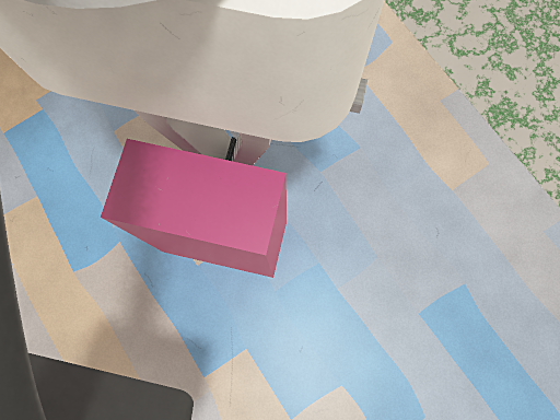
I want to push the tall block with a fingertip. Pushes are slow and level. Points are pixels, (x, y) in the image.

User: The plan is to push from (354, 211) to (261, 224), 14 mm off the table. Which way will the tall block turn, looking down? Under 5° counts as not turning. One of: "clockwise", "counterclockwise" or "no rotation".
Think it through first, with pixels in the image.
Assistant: In the image, it goes mostly left.
The center of mass is at (212, 220). Projected to the push's height, it's at (220, 231).
The push's line passes through the center of mass.
Pushing left, through the center of mass, slides it with almost no turn.
Answer: no rotation
